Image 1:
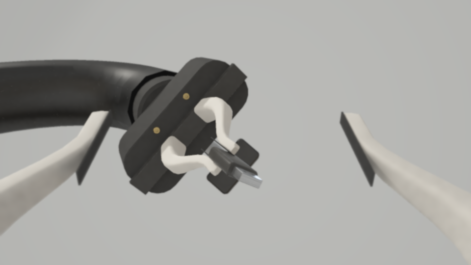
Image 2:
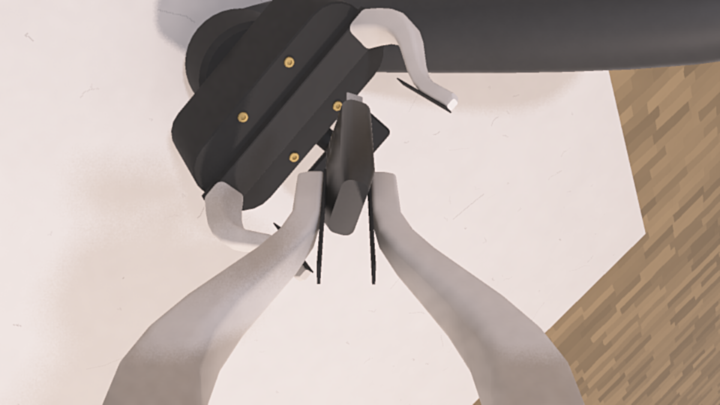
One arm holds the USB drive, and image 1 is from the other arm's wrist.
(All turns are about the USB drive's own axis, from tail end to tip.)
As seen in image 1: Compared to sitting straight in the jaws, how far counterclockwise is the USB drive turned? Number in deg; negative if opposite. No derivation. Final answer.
17
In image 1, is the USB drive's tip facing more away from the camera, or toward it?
Toward
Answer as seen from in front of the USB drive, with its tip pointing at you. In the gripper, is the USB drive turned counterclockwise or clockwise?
Counterclockwise
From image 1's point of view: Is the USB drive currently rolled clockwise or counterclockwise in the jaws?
Counterclockwise
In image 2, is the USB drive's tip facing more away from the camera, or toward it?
Away
